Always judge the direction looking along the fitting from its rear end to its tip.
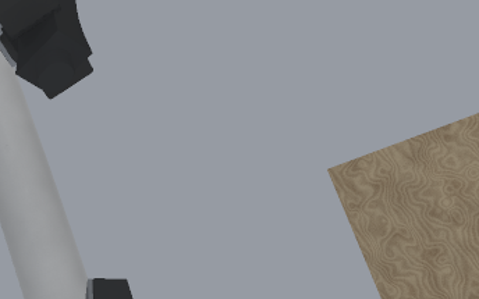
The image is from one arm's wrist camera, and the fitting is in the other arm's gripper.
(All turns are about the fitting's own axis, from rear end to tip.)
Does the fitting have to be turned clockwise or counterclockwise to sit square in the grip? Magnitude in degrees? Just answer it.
Counterclockwise, 27 deg
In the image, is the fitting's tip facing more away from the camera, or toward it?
Toward
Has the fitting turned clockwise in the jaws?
Yes
